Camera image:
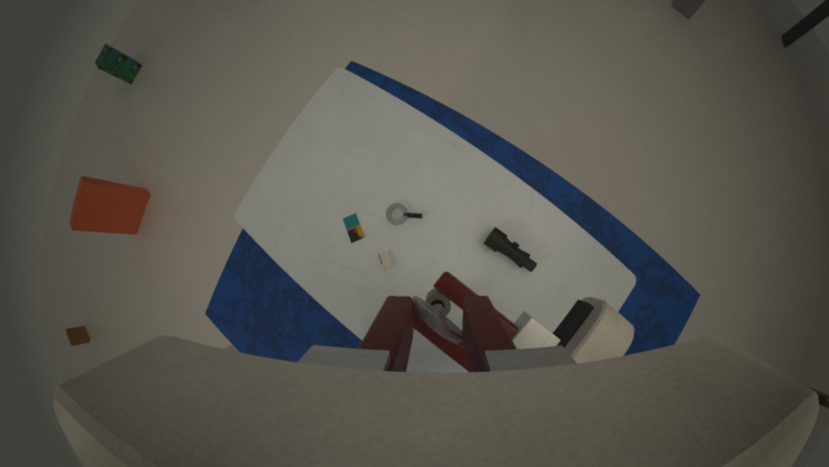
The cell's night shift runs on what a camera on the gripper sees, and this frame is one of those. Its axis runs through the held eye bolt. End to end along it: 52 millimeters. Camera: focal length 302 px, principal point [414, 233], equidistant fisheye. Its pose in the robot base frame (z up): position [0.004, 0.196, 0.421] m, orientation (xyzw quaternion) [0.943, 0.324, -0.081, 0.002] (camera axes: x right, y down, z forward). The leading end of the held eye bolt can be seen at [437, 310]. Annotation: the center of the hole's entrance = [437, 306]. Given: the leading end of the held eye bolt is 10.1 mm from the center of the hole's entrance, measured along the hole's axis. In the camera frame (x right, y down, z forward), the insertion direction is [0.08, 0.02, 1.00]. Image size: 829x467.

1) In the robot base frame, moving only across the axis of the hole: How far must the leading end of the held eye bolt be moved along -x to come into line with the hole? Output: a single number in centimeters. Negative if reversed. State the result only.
0.00
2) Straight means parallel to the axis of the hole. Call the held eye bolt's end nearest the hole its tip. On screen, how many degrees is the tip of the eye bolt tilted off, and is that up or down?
7°, down
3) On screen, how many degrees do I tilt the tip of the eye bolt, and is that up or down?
7°, up
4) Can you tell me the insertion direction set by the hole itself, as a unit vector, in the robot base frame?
[-0.08, -0.02, -1.00]
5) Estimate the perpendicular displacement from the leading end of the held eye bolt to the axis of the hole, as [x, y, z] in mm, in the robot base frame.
[0.0, 0.0, 0.0]
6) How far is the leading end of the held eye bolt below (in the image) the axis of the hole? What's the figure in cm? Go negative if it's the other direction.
0.00
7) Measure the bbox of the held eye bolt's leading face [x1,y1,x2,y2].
[431, 304, 443, 316]
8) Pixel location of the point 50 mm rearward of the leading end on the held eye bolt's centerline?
[436, 324]
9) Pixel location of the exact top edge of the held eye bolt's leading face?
[437, 304]
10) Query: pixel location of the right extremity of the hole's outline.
[444, 306]
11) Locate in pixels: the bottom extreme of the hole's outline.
[437, 313]
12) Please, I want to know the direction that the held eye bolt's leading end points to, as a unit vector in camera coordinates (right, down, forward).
[0.09, 0.13, 0.99]
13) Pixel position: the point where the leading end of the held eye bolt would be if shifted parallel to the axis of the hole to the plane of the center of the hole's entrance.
[437, 306]
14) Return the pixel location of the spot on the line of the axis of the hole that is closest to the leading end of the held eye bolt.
[437, 310]
